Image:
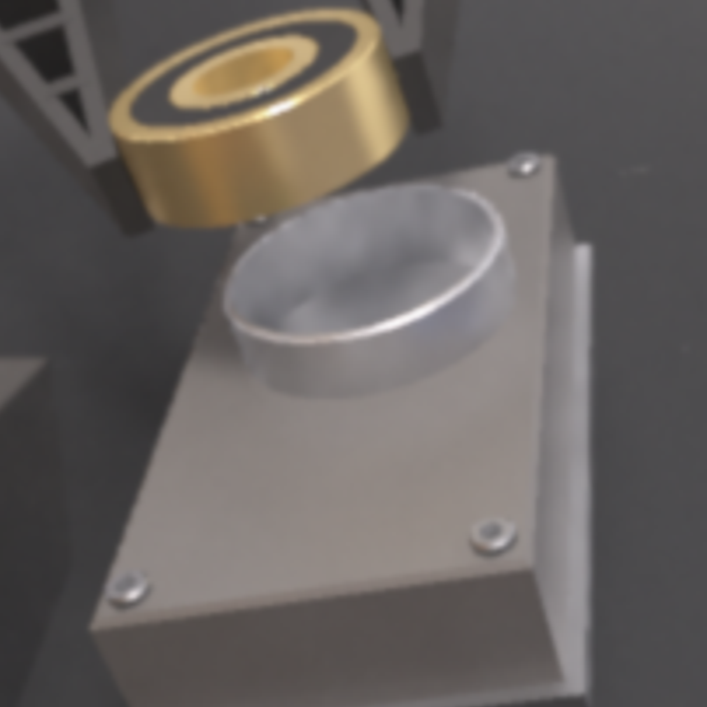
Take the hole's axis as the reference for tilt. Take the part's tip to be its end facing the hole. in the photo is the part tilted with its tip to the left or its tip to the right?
right
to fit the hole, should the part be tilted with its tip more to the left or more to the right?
left
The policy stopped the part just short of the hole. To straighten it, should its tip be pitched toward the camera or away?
Its tip should be pitched away from the camera.
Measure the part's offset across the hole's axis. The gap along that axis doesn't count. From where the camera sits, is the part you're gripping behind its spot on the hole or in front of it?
Behind
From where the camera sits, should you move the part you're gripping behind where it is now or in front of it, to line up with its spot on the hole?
In front
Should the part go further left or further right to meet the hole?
right
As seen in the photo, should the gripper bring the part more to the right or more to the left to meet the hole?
It should bring it more to the right.
